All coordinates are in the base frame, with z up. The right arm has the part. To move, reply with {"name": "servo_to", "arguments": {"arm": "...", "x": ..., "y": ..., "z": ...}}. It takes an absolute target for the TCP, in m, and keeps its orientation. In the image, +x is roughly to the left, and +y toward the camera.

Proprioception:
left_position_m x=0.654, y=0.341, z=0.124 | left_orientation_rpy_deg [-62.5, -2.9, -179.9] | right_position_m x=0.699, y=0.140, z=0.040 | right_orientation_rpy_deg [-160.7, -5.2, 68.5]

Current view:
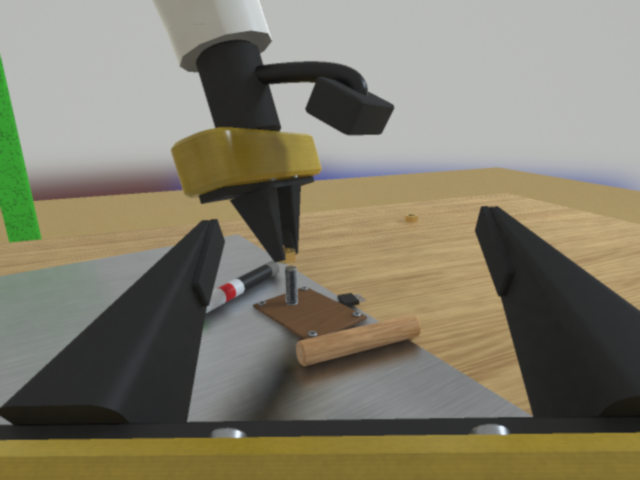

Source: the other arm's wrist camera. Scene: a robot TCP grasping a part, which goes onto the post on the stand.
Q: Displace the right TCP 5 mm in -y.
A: {"name": "servo_to", "arguments": {"arm": "right", "x": 0.699, "y": 0.135, "z": 0.040}}
